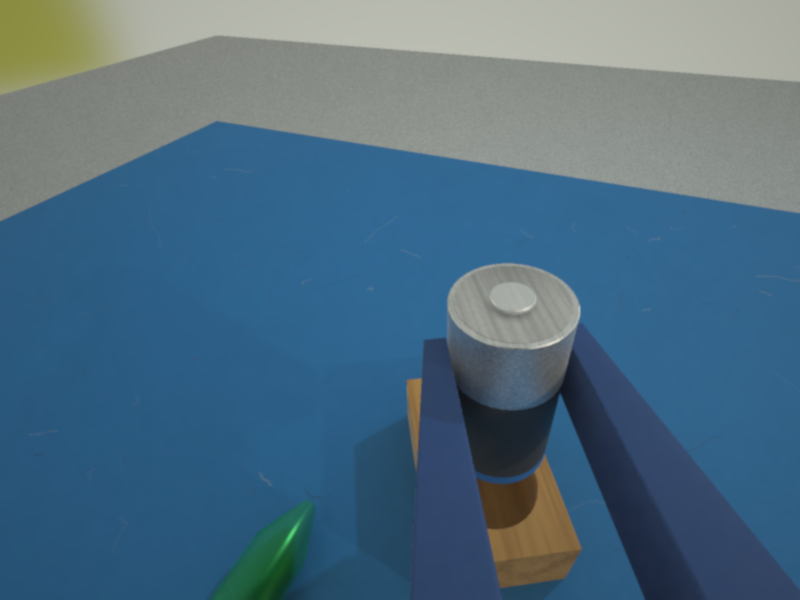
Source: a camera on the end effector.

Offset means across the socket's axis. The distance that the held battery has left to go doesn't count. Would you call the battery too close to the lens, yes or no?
No
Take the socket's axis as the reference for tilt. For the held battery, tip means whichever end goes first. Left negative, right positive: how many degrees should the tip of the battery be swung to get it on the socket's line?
-2.2°
